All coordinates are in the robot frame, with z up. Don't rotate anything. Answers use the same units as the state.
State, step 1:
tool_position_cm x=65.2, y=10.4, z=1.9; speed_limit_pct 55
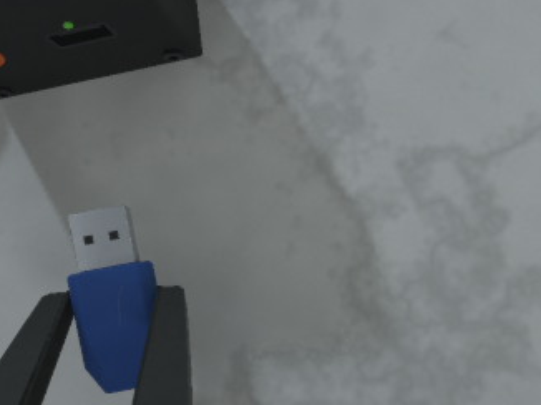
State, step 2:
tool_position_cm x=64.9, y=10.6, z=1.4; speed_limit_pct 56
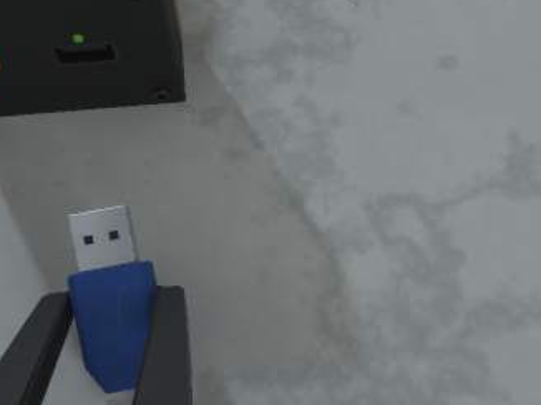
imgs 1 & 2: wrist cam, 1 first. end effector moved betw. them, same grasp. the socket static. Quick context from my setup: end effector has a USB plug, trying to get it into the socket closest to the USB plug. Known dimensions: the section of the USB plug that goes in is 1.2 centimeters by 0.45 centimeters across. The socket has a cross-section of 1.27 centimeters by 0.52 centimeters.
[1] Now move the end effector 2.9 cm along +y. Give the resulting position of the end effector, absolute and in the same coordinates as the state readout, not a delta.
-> x=64.9, y=13.5, z=1.4
